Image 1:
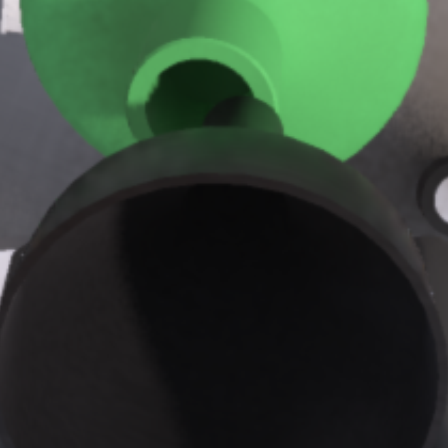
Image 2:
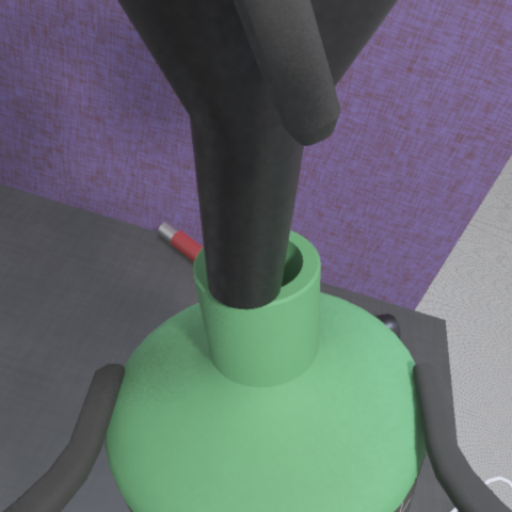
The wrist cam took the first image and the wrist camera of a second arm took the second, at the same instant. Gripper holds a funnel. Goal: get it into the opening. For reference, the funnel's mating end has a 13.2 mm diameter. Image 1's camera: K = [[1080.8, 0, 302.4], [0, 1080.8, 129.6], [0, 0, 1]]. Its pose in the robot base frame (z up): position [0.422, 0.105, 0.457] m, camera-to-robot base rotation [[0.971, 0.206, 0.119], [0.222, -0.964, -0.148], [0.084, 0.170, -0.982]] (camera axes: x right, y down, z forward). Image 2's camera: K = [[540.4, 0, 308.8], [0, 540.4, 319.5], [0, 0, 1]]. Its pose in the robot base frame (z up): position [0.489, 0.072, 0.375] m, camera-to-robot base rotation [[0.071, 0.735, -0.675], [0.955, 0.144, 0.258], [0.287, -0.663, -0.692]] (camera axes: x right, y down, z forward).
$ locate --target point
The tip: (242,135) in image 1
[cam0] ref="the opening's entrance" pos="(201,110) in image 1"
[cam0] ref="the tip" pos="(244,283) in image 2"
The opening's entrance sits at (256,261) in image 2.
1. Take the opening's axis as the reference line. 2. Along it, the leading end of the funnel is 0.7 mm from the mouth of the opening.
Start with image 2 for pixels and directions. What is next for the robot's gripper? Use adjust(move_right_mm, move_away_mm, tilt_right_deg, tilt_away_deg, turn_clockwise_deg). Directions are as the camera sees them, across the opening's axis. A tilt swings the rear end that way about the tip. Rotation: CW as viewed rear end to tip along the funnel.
adjust(2.1, 5.7, -6, 1, 0)
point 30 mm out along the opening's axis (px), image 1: (172,232)
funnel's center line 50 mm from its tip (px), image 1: (223,338)
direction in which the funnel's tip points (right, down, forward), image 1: [-0.02, -0.34, 0.94]
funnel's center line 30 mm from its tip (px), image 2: (250,73)
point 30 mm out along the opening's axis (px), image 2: (238,57)
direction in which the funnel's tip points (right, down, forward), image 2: [-0.11, 0.69, 0.71]
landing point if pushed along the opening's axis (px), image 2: (245,287)
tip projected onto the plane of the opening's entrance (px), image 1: (243,132)
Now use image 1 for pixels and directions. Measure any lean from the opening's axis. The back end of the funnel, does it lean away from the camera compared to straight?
No
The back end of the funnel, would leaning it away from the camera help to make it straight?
Yes
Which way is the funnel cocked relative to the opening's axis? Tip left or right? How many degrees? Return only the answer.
left, 0.7°
